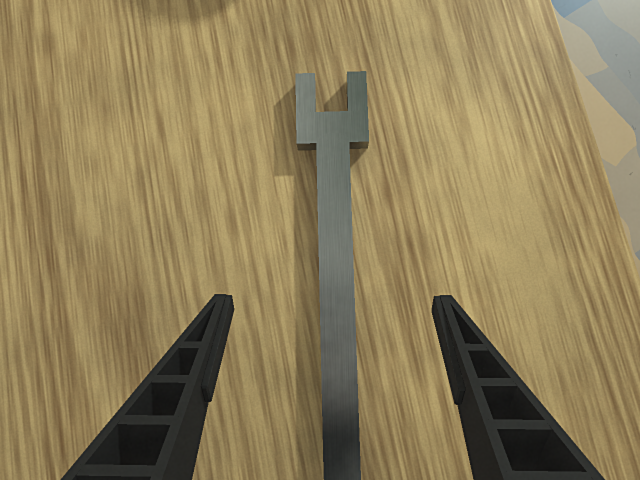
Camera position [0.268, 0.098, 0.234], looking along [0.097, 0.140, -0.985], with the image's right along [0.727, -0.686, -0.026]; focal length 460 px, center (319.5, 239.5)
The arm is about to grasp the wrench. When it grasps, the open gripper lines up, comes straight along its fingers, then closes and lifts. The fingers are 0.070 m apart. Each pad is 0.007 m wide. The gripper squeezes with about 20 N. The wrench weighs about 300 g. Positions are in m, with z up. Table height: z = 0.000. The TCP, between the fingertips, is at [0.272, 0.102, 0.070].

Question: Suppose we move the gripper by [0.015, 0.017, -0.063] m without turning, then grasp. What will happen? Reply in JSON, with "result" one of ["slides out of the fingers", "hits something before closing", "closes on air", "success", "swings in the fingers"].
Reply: {"result": "success"}

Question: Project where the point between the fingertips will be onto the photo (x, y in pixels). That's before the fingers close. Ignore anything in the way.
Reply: [330, 261]
